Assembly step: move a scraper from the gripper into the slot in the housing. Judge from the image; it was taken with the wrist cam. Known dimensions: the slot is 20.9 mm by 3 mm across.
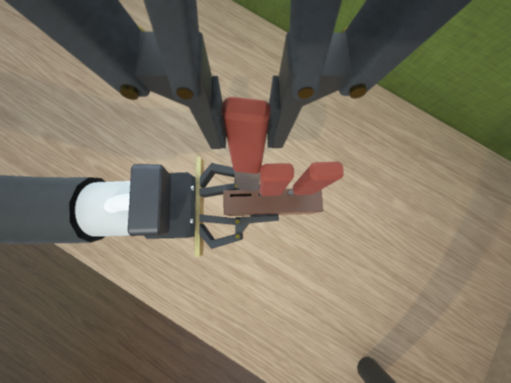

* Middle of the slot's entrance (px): (240, 195)
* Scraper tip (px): (247, 190)
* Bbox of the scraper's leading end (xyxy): [241, 189, 254, 191]
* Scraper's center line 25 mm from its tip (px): (247, 183)
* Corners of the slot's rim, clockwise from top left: (230, 193), (251, 193), (251, 196), (230, 196)
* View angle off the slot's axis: 9 deg
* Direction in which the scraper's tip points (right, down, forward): [-0.03, 0.24, 0.97]
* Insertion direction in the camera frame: [0.01, 0.15, 0.99]

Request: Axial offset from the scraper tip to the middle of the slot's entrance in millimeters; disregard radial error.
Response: Hard to tell from nearly end-on: roughly 0 to 16 mm. A look from the side would settle it.
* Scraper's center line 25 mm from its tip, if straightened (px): (246, 185)
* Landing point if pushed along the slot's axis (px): (247, 190)
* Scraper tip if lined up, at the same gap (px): (240, 194)

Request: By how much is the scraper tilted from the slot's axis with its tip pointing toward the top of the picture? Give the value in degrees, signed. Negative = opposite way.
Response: -5

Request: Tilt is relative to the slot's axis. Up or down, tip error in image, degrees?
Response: Down 5°

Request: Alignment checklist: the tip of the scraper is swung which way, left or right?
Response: left

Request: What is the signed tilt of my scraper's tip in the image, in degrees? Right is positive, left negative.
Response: -2°

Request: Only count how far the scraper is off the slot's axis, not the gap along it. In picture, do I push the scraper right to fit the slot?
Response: No

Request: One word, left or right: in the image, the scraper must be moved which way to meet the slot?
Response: left

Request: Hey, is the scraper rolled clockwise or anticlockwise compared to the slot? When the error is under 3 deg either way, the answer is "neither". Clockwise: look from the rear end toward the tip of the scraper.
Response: Clockwise

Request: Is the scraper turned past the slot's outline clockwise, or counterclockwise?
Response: clockwise

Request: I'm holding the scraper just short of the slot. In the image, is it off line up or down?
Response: up

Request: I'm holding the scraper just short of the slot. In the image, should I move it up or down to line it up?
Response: down
